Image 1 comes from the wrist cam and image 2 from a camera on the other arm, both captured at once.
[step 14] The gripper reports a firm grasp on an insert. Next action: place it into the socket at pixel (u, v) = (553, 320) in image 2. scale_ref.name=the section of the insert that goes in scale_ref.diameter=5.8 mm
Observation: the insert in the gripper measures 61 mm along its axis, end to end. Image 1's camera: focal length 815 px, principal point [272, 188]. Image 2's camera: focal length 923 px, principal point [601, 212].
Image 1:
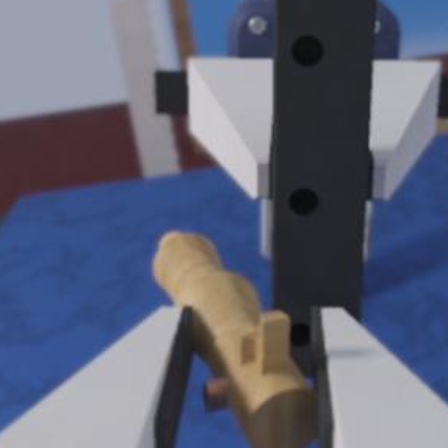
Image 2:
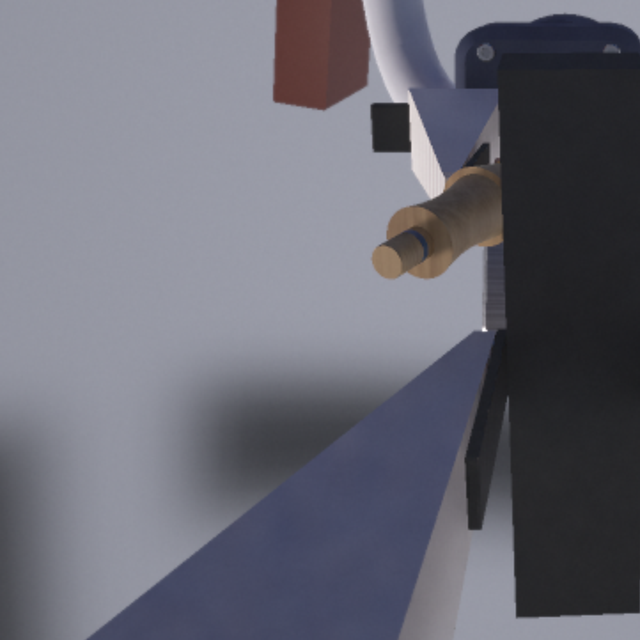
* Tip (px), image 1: [173, 244]
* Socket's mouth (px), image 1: [303, 202]
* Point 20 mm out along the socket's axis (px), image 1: [298, 241]
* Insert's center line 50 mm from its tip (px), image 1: [257, 379]
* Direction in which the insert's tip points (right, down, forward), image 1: [-0.35, -0.34, 0.87]
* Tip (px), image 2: [386, 262]
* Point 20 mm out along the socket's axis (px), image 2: [552, 273]
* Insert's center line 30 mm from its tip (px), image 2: [481, 205]
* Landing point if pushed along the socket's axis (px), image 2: [381, 272]
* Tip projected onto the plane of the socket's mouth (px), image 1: [178, 236]
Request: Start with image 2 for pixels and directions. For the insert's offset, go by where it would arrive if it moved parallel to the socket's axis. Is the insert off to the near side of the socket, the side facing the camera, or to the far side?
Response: near
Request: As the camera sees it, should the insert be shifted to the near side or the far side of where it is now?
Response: the far side
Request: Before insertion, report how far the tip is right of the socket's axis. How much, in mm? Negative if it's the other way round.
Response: -27
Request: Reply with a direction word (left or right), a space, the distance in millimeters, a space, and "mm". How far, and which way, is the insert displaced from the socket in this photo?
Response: left 27 mm
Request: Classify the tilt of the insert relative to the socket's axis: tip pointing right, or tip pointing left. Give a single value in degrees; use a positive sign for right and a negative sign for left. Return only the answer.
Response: -24.6
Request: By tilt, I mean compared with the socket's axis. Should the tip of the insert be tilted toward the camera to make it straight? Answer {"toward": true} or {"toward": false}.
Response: {"toward": true}
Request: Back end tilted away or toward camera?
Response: toward
